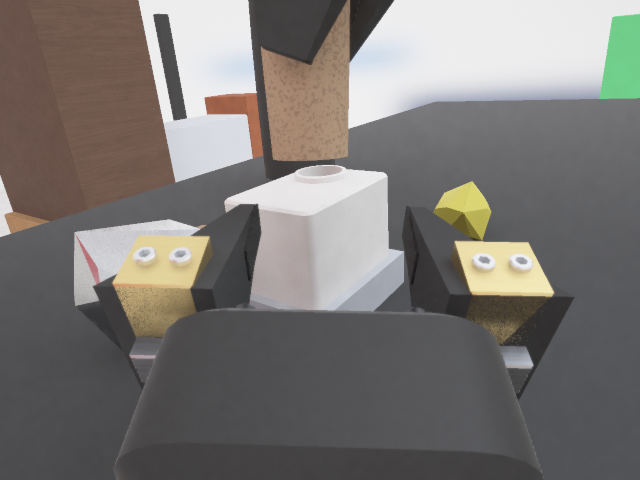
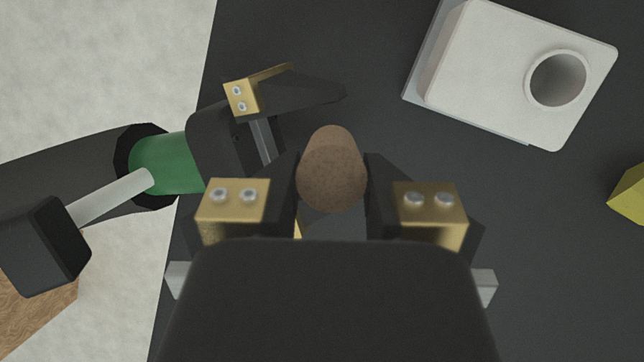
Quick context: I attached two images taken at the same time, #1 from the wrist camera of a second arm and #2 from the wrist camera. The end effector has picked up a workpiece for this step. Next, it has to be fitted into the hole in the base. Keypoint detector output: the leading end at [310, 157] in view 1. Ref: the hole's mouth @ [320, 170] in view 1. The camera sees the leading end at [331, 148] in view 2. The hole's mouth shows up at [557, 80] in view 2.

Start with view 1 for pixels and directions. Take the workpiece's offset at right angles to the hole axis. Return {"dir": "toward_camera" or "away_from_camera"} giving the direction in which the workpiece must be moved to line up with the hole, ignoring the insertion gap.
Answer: {"dir": "away_from_camera"}
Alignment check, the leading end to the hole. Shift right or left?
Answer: Right
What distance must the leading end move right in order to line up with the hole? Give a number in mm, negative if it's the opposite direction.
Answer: 3.3
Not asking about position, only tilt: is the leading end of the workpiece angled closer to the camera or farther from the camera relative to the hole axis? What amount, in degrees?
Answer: 6.3° closer
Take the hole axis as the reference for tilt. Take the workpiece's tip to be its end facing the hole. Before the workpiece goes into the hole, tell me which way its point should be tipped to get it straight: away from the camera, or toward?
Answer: Away
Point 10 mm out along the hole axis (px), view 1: [318, 152]
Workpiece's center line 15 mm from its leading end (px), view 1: [308, 103]
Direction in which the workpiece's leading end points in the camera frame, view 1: [0.04, 0.96, 0.27]
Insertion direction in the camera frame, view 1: [0.07, 0.92, 0.37]
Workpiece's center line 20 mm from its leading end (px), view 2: [331, 160]
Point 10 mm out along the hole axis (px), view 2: [567, 82]
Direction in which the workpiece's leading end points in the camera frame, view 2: [0.03, -0.33, 0.94]
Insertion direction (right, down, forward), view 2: [0.15, -0.33, 0.93]
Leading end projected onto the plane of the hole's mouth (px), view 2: [338, 135]
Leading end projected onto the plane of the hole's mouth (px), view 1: [318, 249]
